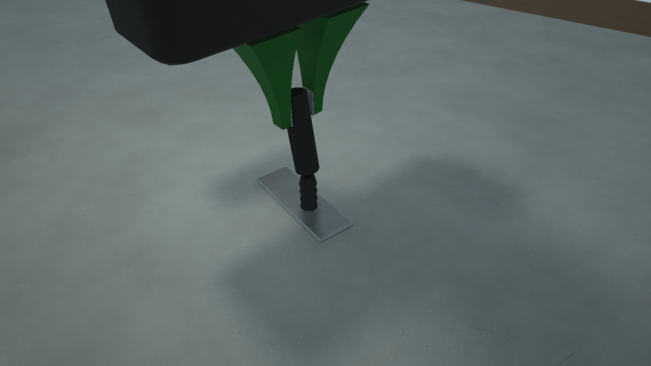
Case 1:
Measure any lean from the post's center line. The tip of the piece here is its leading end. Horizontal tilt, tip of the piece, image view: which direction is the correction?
Left

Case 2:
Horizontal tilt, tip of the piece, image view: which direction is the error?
Right

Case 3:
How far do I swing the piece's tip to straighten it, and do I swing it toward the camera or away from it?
4°, away from the camera

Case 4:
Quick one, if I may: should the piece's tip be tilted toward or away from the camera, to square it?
Away
